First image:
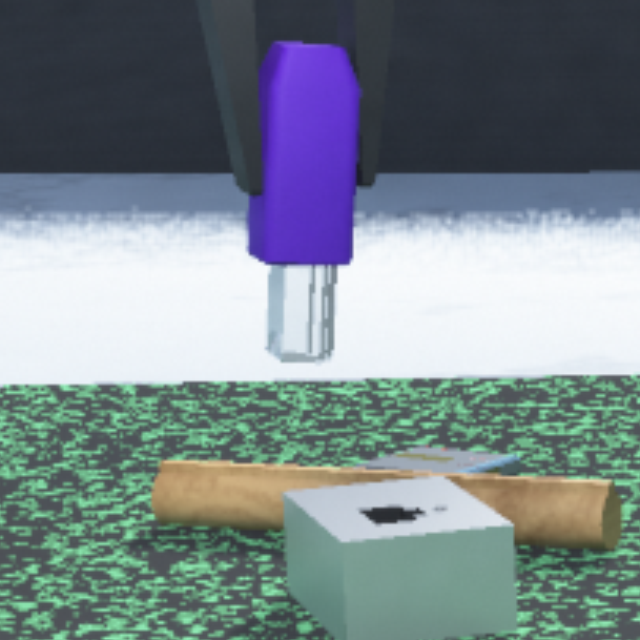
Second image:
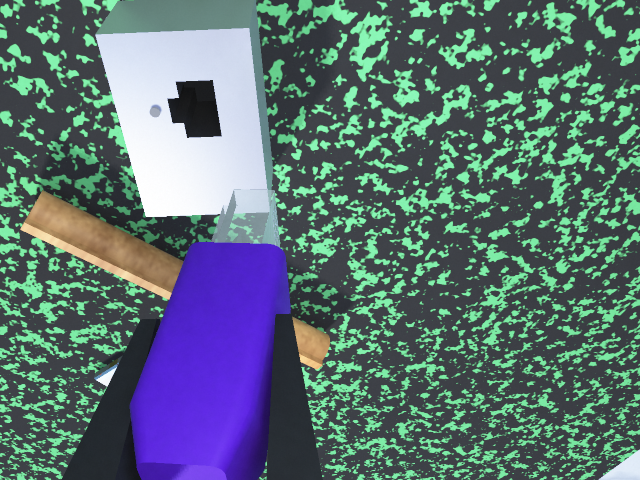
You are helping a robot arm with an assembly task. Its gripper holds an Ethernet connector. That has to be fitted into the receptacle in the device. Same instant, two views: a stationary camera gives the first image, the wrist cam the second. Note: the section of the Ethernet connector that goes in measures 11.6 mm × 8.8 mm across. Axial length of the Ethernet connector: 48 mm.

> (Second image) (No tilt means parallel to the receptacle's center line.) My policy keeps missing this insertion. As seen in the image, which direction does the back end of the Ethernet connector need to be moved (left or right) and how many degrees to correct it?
Right, 6 degrees
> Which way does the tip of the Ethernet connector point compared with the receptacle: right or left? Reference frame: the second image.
Right
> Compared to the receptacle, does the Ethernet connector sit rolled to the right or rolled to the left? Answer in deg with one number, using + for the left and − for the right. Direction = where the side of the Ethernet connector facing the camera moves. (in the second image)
0
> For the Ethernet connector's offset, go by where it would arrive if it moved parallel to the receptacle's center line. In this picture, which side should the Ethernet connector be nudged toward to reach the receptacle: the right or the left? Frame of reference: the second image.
It should be nudged toward the left.
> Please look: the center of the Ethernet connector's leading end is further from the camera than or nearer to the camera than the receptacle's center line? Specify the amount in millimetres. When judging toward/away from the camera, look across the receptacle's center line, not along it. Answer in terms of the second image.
further, 3.5 mm
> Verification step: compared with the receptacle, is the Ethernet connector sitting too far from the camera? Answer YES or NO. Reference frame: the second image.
YES
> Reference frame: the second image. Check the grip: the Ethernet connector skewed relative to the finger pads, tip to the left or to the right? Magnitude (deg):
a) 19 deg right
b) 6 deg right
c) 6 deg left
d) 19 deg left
b
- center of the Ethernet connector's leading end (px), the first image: (294, 357)
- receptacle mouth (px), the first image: (388, 514)
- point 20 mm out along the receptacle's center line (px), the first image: (381, 387)
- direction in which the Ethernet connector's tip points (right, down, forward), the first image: [-0.05, 0.98, 0.21]
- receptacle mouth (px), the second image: (199, 109)
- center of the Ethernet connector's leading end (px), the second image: (258, 217)
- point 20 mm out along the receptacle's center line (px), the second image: (183, 168)
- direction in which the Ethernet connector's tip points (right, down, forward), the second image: [0.08, -0.64, 0.76]
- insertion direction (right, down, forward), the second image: [-0.02, -0.65, 0.76]
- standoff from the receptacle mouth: 24.6 mm
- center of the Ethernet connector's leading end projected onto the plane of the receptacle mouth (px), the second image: (265, 139)
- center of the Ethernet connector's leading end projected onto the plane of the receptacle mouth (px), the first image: (303, 513)
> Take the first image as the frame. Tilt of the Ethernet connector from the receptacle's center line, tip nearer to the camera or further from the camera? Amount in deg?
nearer, 1 deg
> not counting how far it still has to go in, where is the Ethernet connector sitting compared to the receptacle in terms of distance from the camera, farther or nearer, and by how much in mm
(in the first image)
farther, 4.2 mm
